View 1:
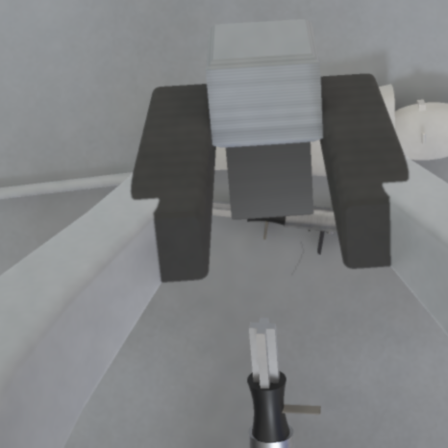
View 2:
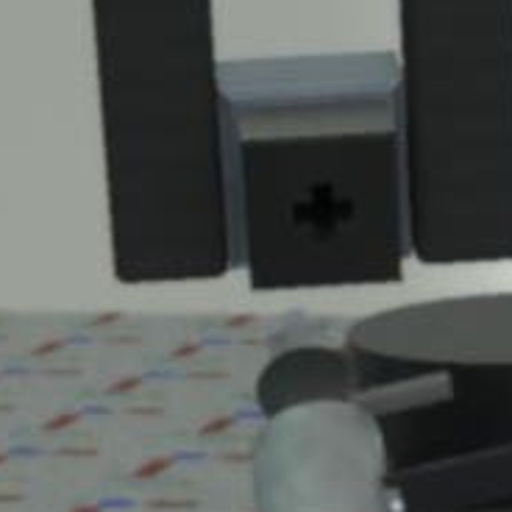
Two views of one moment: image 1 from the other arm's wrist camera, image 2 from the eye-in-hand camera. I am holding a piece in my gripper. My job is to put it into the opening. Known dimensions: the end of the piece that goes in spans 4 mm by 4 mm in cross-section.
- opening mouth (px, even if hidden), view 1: (271, 197)
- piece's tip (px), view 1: (262, 325)
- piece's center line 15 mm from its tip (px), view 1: (268, 400)
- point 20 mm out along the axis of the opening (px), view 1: (279, 312)
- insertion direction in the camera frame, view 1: [-0.04, -0.90, -0.43]
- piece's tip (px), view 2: (299, 338)
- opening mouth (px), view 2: (323, 213)
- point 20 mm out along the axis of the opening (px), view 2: (336, 286)
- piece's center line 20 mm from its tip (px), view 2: (314, 435)
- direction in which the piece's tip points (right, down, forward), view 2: [-0.07, -0.37, 0.93]
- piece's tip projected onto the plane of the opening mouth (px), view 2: (287, 245)
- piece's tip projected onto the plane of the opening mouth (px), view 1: (252, 190)

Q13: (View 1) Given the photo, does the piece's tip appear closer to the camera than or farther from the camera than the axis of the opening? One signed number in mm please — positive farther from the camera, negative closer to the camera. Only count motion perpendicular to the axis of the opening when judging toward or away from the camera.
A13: 2.2

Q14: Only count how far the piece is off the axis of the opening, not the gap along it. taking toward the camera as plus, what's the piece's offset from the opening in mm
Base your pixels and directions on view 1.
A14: -2.2 mm

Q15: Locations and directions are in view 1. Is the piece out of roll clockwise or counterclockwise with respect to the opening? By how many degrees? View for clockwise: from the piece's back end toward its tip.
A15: 10.1° counterclockwise

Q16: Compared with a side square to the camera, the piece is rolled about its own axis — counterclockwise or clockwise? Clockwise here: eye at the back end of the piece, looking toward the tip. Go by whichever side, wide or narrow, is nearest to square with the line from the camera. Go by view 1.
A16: counterclockwise
